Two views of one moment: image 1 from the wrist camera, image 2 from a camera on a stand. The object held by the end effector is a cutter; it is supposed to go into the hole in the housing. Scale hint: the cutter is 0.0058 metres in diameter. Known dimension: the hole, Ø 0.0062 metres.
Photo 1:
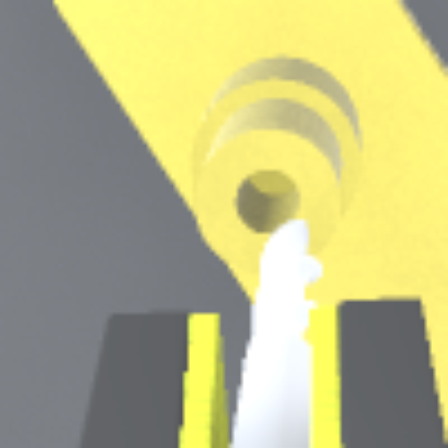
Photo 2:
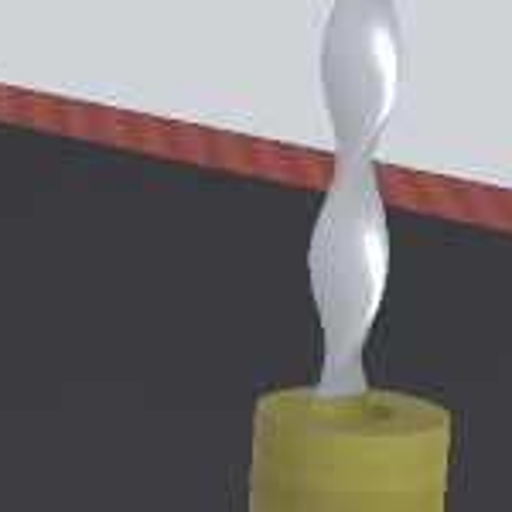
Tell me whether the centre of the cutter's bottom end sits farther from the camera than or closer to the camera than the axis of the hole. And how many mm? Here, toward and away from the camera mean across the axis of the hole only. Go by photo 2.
Farther, 5 mm
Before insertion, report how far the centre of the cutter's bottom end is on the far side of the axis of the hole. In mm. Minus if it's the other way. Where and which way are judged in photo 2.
5
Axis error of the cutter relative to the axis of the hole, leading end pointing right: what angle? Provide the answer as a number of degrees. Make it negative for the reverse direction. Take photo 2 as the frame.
1
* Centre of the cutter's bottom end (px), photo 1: (293, 247)
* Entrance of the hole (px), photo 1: (268, 201)
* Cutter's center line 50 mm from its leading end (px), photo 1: (277, 425)
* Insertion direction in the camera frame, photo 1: [-0.03, -0.01, 1.00]
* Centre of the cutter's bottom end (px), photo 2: (340, 391)
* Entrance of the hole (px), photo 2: (352, 410)
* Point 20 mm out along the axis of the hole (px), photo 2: (372, 135)
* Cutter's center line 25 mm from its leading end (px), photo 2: (361, 52)
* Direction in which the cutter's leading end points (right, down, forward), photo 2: [-0.06, 0.98, 0.20]
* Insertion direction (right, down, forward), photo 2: [-0.07, 0.98, 0.20]
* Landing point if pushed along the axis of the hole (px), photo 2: (340, 393)
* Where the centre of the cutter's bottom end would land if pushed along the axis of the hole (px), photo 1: (293, 246)
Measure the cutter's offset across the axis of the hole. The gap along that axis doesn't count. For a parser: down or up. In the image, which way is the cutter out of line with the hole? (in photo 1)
down
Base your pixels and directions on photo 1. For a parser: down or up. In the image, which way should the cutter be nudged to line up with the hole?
up
